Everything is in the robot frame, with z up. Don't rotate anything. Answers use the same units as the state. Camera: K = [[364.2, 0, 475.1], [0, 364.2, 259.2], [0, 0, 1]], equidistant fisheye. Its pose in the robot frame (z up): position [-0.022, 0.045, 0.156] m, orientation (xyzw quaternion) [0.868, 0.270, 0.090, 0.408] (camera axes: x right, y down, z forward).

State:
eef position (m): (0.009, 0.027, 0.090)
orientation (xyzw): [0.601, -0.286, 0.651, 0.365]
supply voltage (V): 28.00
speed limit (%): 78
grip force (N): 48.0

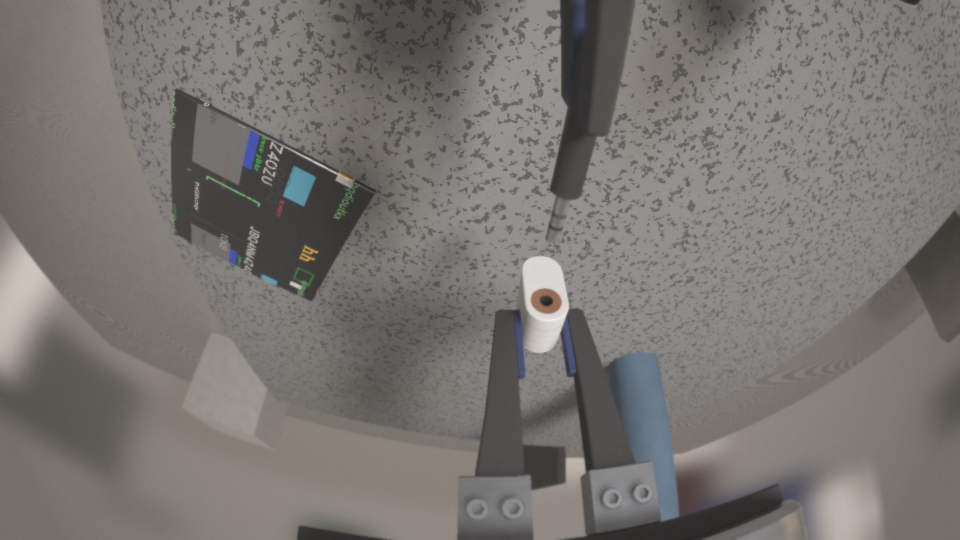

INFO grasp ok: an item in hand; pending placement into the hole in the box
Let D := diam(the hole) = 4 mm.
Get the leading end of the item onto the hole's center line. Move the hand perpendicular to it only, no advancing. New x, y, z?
(0.010, 0.028, 0.092)
